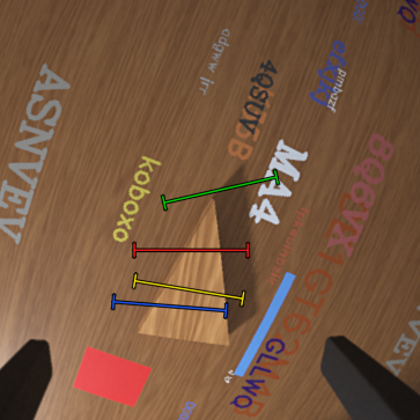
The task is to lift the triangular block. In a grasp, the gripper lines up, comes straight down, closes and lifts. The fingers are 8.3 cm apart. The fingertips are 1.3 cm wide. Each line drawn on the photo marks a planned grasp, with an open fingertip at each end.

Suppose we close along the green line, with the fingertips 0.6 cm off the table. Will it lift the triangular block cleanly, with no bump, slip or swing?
No.
